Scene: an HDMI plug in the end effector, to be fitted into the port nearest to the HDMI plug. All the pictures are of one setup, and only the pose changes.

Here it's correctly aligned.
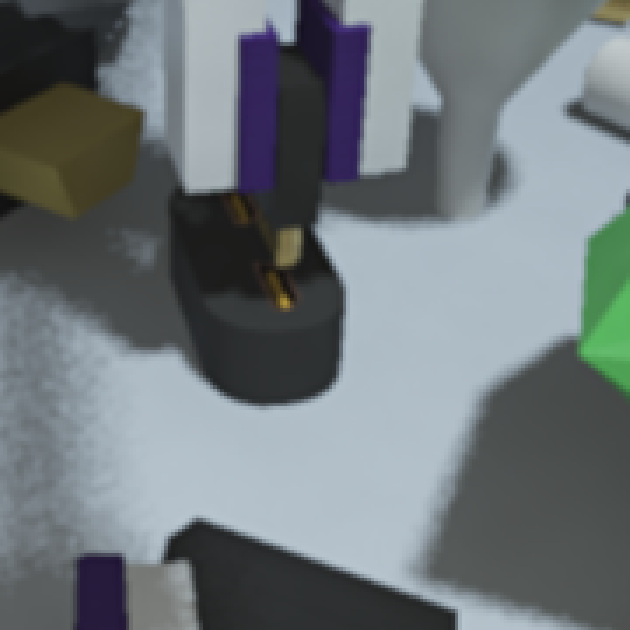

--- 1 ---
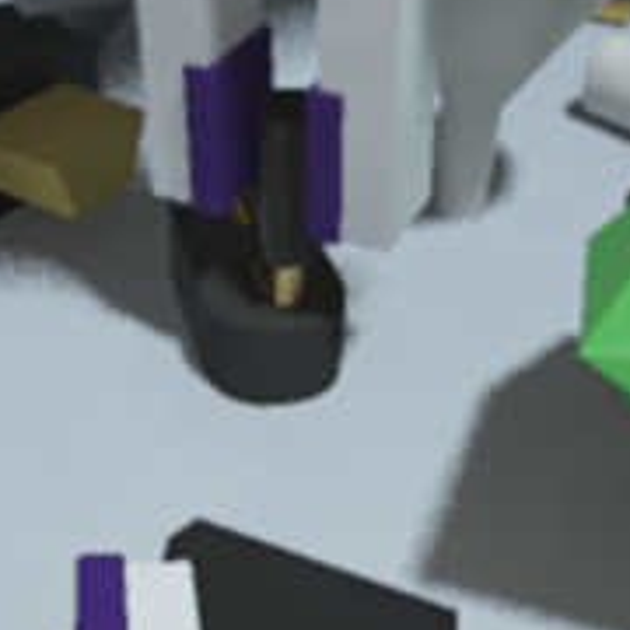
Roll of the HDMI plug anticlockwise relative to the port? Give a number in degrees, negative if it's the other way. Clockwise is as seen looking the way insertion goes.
-10.4
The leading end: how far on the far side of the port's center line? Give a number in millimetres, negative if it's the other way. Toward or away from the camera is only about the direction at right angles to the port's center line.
-1.0
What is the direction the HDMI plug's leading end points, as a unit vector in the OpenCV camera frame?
[0.01, 0.88, 0.47]
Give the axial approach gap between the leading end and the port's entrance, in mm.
0.6 mm

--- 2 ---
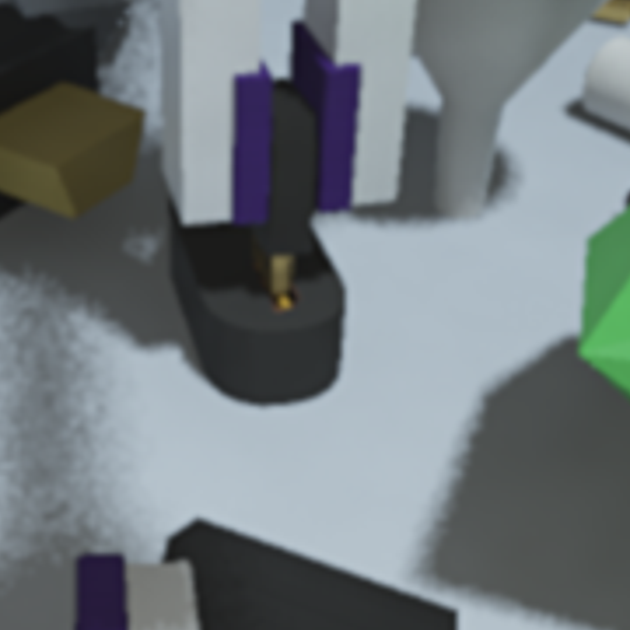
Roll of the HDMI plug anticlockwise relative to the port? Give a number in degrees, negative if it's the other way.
0.0
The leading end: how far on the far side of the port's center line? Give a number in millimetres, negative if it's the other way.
+2.4
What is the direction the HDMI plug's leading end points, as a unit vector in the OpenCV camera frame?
[-0.01, 0.89, 0.46]
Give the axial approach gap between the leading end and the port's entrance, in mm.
0.6 mm

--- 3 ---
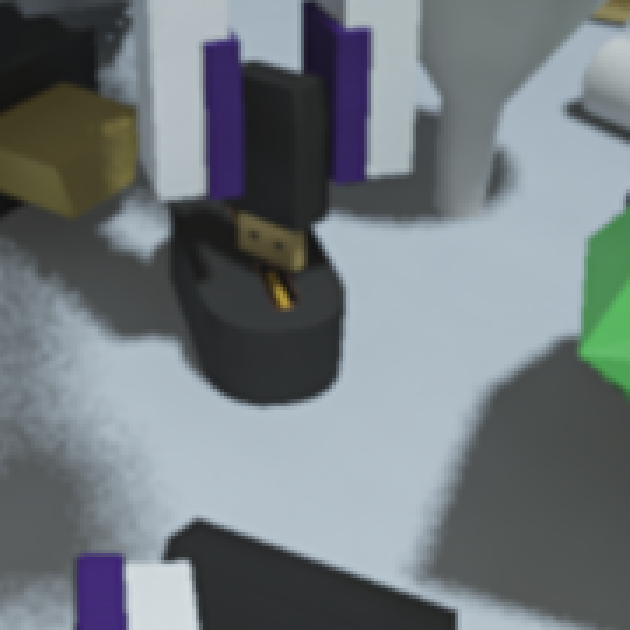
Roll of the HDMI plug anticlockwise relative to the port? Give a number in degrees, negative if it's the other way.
+31.8
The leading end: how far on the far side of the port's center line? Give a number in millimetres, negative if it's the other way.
+4.2
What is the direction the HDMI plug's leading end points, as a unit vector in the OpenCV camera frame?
[0.02, 0.90, 0.44]
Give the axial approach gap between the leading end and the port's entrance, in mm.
3.7 mm

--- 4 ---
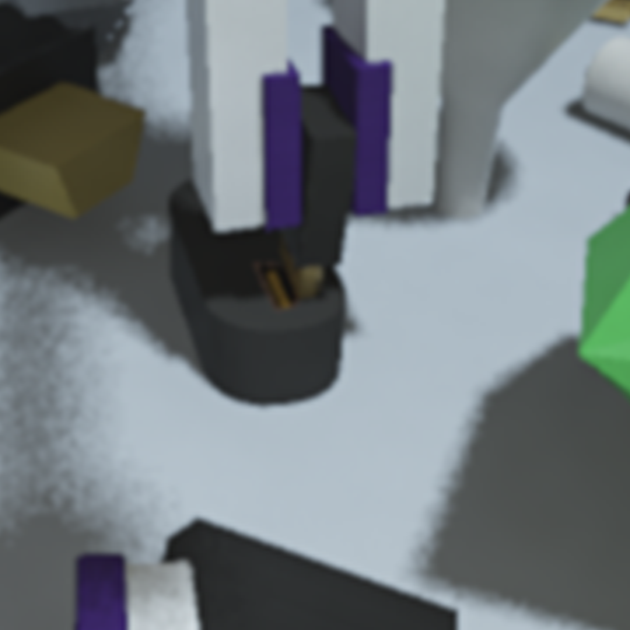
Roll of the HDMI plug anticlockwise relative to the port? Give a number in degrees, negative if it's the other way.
-0.5
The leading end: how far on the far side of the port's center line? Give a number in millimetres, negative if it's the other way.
+2.7
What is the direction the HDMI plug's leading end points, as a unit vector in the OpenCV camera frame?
[-0.05, 0.81, 0.59]
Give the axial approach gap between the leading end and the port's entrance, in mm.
0.7 mm

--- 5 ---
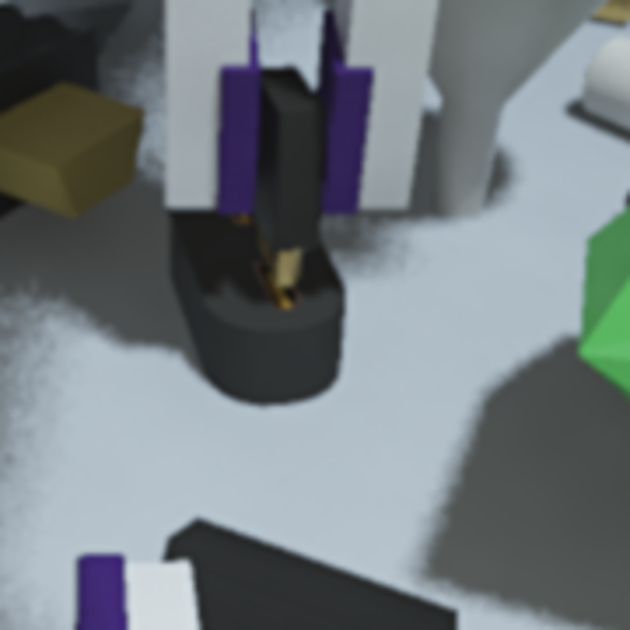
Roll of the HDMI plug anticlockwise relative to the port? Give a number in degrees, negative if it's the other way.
0.0
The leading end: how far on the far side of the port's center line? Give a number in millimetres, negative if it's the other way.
-0.1
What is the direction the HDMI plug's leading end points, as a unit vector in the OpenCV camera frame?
[-0.01, 0.85, 0.53]
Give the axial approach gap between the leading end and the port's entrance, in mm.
4.7 mm

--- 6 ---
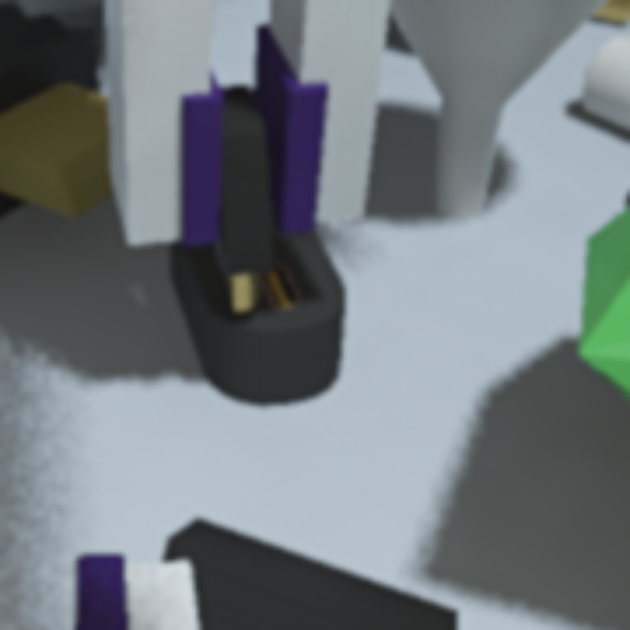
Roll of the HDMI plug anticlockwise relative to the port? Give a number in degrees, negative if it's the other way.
-5.6
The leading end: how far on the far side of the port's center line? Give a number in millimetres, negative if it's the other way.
-6.9
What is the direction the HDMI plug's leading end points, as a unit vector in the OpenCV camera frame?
[0.05, 0.84, 0.54]
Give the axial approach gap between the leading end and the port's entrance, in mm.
4.2 mm

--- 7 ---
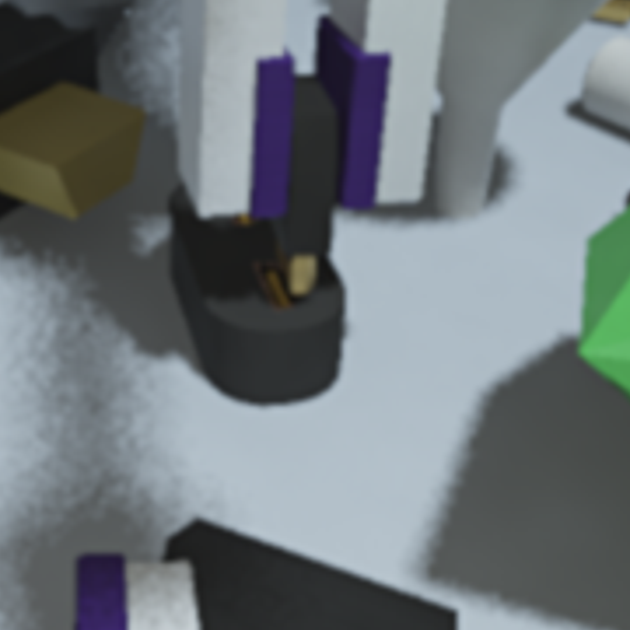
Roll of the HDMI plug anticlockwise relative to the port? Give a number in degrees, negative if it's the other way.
-3.8
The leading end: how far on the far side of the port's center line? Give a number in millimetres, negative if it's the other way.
-0.3
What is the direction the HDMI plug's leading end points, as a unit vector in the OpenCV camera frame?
[0.00, 0.87, 0.50]
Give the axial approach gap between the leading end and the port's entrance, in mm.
3.2 mm
